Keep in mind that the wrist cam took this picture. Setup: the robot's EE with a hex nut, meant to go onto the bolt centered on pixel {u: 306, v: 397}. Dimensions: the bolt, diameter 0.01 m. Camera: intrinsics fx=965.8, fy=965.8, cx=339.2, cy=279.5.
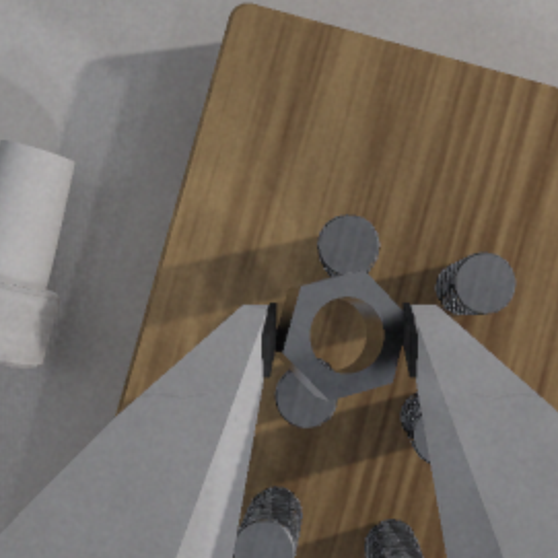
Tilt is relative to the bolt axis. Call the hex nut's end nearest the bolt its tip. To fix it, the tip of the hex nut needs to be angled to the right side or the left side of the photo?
It needs to be angled to the right side.

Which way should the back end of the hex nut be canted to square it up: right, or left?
It should be canted left.

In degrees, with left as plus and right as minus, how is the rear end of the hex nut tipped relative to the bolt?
-15°

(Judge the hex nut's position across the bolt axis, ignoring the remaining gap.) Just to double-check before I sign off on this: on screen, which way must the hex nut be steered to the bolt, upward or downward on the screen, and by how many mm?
Downward, 9.9 mm

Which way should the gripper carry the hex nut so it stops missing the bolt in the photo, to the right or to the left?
It should carry it to the left.
